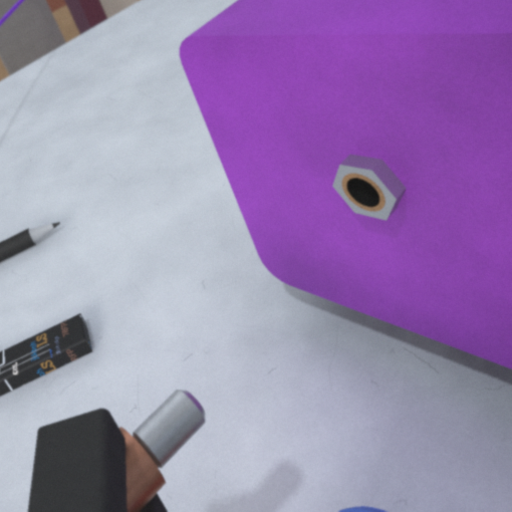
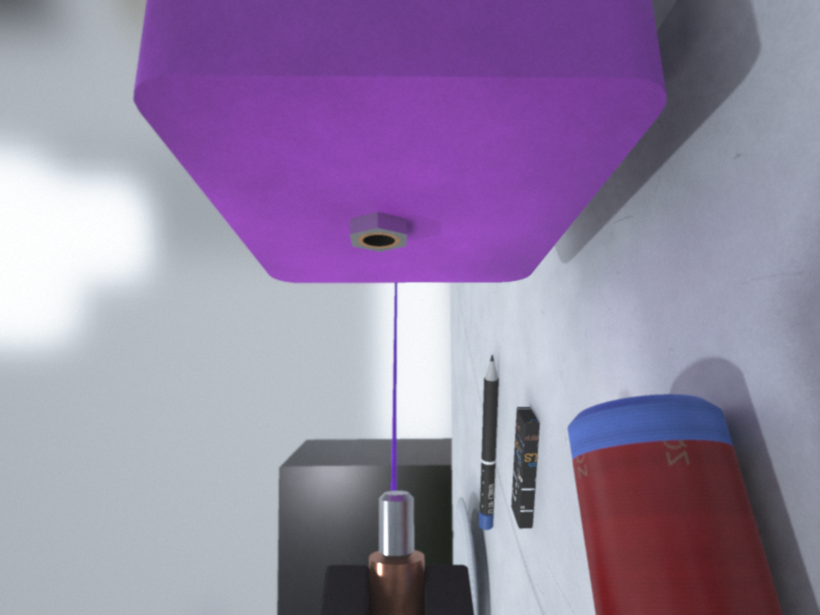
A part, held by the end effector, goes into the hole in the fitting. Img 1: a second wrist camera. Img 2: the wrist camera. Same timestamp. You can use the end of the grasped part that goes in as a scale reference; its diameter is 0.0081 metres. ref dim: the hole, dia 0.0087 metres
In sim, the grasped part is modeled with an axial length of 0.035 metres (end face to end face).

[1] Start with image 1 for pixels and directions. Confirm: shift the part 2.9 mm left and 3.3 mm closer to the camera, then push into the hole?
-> No. Tilt the part's back end 3° right and 3° closer to the camera, pivoting on its tip. Then make that move, and guide it straight in.
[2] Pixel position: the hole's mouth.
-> (363, 192)
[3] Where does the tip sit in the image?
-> (194, 401)
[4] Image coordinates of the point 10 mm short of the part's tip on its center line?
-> (157, 439)
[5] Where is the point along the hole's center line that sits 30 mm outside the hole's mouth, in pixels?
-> (289, 274)
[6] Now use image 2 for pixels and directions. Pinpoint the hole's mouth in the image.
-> (378, 240)
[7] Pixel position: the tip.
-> (396, 492)
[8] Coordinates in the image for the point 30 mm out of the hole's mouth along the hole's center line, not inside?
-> (378, 352)
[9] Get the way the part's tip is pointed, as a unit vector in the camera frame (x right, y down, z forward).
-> [-0.01, -0.98, 0.18]
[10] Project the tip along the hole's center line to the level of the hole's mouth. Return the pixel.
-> (395, 240)
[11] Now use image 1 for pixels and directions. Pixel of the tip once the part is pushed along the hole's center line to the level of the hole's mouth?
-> (367, 207)
